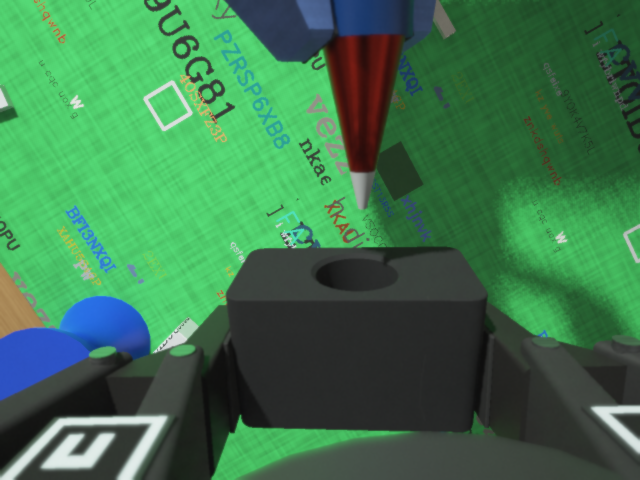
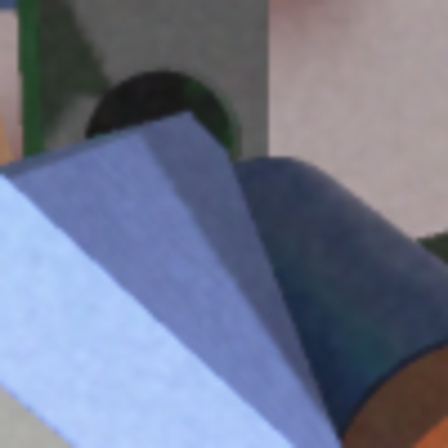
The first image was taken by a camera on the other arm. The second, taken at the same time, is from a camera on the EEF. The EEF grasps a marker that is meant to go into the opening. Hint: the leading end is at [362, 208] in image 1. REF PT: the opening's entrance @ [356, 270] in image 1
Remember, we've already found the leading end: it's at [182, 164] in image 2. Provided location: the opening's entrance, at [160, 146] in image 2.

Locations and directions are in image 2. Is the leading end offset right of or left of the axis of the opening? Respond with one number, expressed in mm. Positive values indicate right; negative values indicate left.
-0.1
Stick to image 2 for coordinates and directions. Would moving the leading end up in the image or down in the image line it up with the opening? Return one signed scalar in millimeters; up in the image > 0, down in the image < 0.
-1.4
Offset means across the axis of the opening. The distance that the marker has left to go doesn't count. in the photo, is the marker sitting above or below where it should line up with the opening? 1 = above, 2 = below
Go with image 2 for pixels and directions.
1
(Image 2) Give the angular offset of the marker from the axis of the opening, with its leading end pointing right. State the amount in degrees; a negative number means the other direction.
-1
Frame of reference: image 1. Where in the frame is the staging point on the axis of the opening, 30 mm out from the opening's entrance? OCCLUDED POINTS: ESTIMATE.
[355, 137]
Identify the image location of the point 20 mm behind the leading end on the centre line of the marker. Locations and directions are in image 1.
[362, 113]
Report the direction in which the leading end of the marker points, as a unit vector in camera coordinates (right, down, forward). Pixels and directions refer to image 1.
[0.04, 0.93, 0.37]
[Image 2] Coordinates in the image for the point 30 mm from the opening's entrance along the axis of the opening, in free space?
[213, 213]
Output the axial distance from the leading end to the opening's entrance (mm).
14.8
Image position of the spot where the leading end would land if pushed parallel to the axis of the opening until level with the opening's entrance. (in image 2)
[159, 135]
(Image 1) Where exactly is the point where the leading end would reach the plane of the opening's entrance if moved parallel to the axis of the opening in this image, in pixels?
[362, 270]
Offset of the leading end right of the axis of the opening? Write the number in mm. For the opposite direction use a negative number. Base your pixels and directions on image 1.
1.4
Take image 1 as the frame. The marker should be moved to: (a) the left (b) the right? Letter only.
a
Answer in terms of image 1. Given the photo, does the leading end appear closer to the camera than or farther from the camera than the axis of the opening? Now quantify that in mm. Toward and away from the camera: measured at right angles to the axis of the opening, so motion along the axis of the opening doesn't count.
0.2 mm farther
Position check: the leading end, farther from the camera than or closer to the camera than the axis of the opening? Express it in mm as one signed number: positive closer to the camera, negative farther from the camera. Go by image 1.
-0.2
